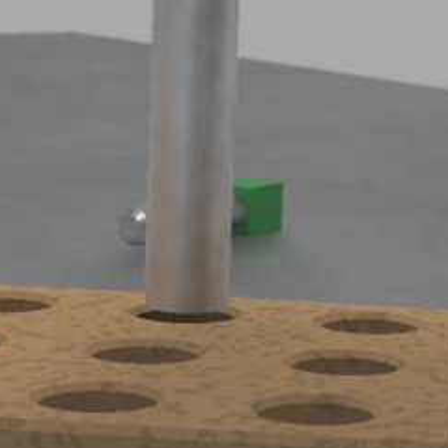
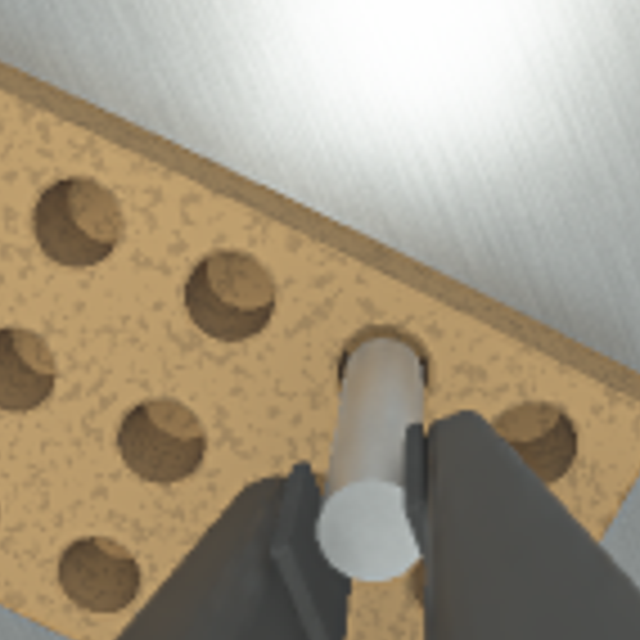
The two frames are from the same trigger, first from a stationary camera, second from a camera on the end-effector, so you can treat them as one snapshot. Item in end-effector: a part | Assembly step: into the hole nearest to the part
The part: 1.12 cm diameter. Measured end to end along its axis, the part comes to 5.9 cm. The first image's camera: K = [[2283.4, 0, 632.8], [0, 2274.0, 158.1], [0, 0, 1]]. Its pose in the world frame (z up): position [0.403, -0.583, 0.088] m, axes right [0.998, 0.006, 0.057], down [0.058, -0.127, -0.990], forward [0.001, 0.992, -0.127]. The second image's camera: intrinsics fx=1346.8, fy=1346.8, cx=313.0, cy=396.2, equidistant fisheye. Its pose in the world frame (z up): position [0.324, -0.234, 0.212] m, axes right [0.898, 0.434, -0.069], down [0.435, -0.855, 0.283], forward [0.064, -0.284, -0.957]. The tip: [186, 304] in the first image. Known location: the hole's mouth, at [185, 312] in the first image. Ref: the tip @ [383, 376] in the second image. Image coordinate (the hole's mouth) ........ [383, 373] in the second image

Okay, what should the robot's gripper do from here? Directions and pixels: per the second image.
It's lined up and straight, so slide it straight in.
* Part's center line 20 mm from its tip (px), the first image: [191, 158]
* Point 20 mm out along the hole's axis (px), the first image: [190, 165]
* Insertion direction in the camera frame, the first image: [-0.06, 0.99, 0.13]
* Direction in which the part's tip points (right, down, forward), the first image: [-0.06, 0.99, 0.13]
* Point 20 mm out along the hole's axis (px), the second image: [380, 414]
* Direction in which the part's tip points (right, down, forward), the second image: [0.07, -0.28, 0.96]
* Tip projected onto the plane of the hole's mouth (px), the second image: [383, 374]
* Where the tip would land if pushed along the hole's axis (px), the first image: [186, 312]
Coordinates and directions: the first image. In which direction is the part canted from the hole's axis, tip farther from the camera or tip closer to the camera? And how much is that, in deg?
0°
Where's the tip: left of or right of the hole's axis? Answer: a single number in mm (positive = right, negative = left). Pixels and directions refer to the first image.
0.0
